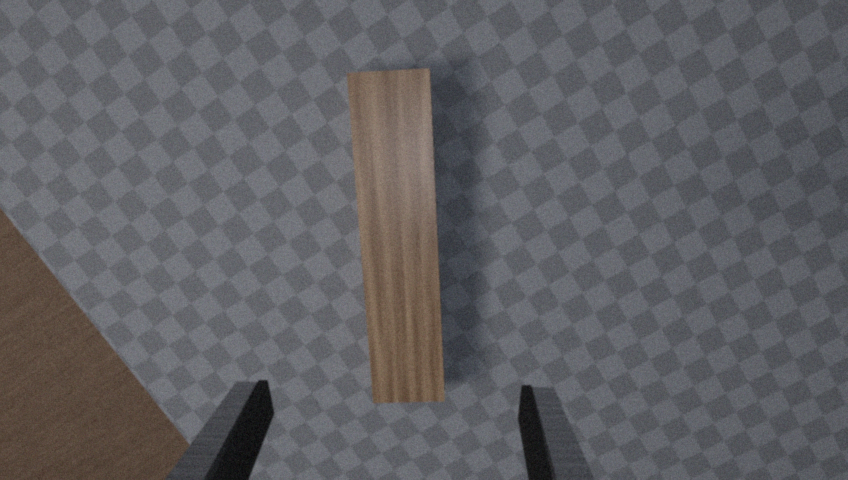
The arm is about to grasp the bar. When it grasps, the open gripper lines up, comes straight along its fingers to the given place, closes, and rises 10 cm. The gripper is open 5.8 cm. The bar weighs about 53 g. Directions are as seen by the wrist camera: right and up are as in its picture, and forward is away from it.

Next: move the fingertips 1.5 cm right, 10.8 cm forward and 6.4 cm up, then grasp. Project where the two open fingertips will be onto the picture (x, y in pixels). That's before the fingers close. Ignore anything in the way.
[378, 179] and [506, 180]

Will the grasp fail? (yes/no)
yes

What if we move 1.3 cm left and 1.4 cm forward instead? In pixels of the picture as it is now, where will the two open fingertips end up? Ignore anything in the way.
[241, 378] and [460, 382]

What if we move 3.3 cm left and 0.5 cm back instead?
[119, 402] and [375, 408]

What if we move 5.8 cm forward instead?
[323, 343] and [486, 346]

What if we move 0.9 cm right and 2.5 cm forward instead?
[330, 368] and [534, 372]
